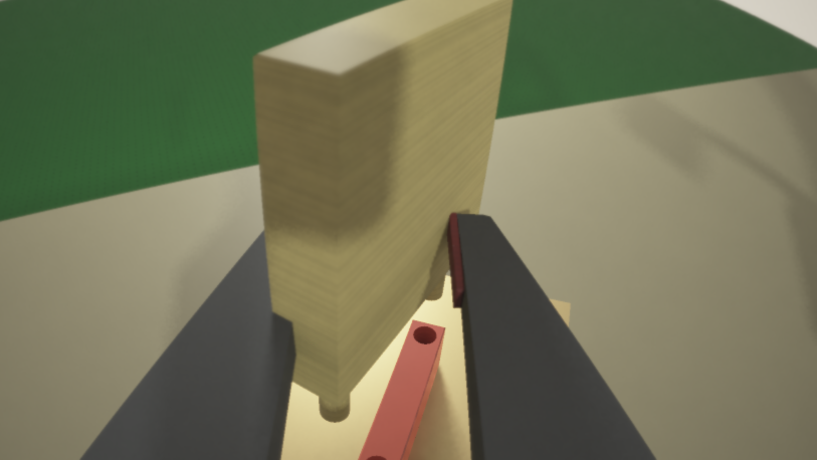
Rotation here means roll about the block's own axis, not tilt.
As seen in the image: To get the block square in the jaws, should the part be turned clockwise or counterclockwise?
Counterclockwise

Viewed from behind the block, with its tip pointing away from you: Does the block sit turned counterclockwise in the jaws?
No
